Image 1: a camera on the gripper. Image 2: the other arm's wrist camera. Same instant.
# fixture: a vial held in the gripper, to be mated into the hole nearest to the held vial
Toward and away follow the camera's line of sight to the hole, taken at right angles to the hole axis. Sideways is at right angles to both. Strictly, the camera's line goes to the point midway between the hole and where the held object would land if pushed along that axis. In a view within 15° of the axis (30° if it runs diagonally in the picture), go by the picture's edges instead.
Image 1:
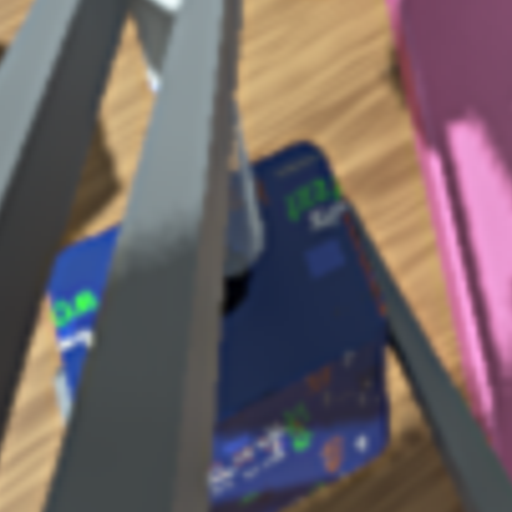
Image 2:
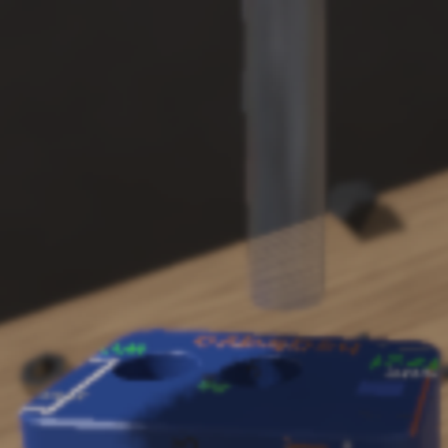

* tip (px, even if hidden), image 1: (231, 243)
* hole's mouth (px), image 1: (216, 279)
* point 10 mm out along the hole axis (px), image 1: (208, 253)
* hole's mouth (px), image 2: (261, 370)
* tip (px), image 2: (287, 301)
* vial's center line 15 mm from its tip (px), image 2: (286, 167)
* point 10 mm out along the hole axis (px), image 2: (257, 285)
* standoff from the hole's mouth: 8 mm
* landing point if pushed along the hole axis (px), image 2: (289, 369)
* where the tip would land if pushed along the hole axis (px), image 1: (237, 264)
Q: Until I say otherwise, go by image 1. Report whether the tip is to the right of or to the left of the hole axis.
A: right
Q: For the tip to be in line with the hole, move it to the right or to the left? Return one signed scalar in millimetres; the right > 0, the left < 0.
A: -3
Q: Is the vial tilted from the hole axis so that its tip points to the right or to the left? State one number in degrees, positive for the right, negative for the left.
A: -1
